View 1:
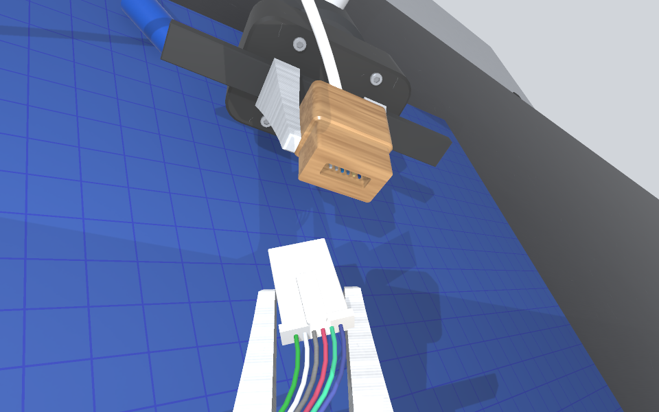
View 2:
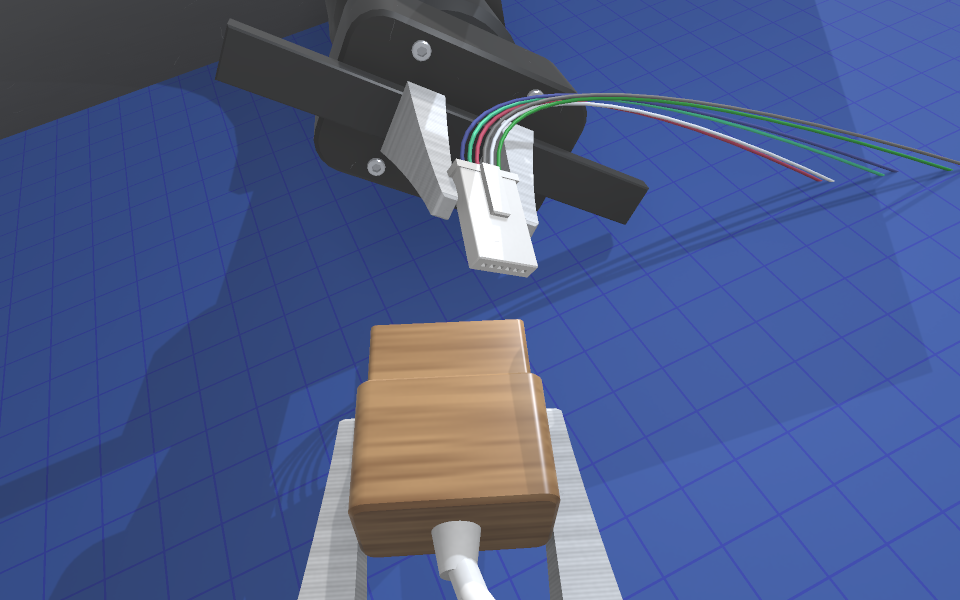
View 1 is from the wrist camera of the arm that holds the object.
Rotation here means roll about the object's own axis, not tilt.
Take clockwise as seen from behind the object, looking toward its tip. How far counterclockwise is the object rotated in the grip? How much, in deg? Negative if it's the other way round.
3.0
